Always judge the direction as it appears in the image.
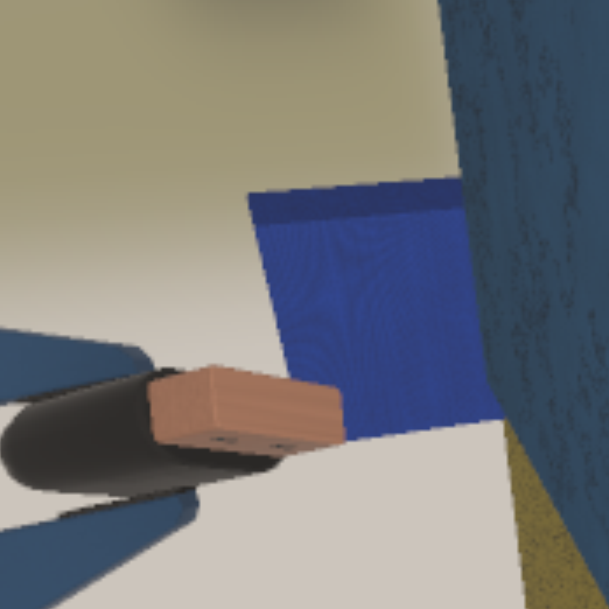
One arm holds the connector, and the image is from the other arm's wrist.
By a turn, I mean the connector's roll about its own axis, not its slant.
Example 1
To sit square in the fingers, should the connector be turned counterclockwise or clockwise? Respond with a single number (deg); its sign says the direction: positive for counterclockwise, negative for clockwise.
15
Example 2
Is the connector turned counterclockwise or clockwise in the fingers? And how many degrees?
clockwise, 15 degrees
